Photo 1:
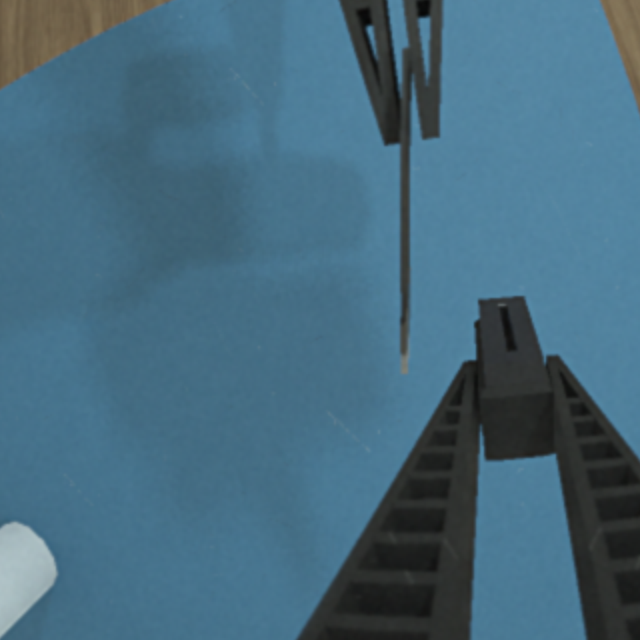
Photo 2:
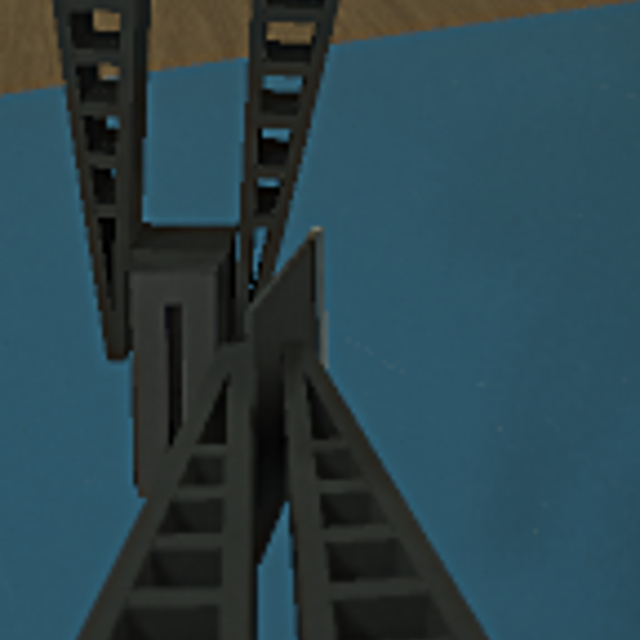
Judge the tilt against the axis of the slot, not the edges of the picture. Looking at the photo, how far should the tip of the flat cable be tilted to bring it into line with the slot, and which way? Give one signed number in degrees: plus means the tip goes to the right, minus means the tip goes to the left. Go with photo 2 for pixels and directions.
-7.6°
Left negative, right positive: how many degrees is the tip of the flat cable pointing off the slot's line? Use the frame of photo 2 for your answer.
7.6°
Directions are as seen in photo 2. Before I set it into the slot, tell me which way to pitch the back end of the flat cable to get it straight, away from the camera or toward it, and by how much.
Away from the camera by 5.1°
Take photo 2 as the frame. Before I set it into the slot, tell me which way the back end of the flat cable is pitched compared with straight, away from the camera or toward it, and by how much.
Toward the camera by 5.1°
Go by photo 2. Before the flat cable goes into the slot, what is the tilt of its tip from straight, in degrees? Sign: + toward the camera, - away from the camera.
-5.1°
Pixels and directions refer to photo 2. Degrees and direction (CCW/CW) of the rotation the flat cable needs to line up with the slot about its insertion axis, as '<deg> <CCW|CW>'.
3.0 CW
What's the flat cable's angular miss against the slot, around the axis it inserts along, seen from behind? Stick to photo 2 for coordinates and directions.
3.0 degrees counterclockwise
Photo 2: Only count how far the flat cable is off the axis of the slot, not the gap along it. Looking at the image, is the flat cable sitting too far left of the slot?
No
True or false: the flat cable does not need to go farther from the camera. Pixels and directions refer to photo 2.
False
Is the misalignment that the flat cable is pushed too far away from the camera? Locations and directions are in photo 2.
No
